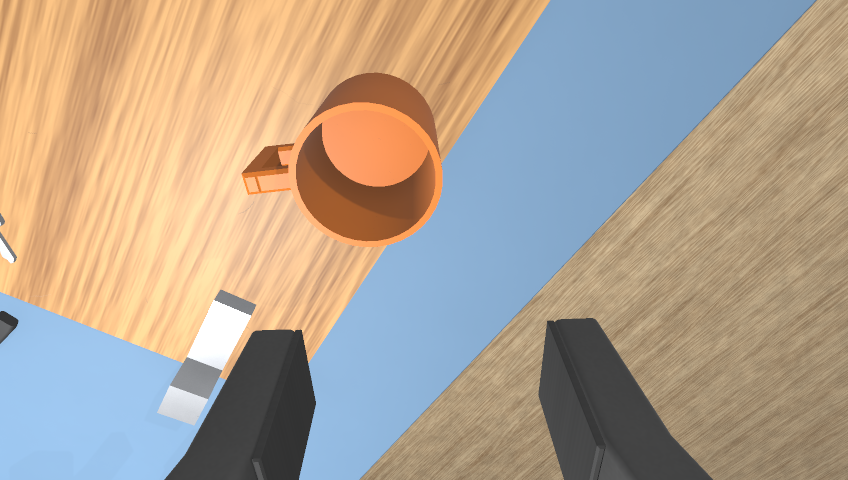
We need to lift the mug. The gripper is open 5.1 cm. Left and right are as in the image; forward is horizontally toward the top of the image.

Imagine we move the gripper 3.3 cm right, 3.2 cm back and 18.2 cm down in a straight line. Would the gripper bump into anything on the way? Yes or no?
Yes
